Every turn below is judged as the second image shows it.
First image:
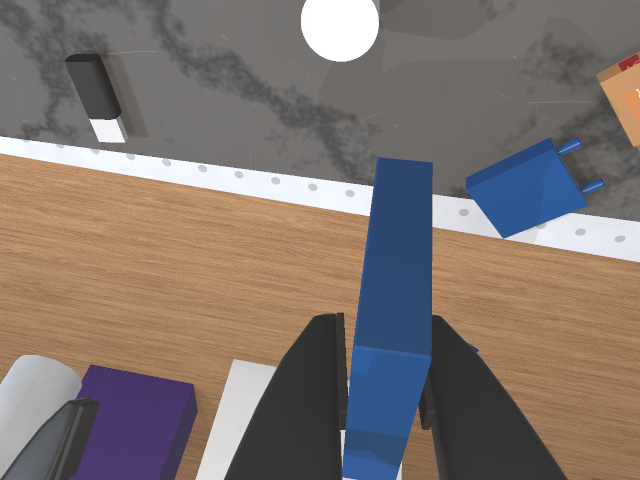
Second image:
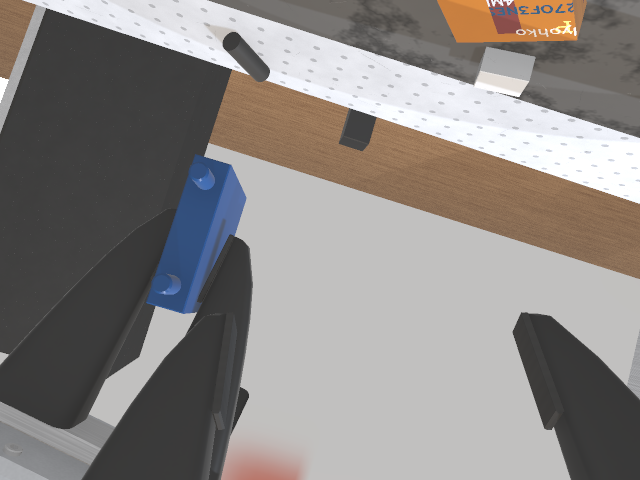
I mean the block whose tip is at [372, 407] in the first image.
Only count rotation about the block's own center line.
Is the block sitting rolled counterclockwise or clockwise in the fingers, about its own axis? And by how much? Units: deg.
9° counterclockwise
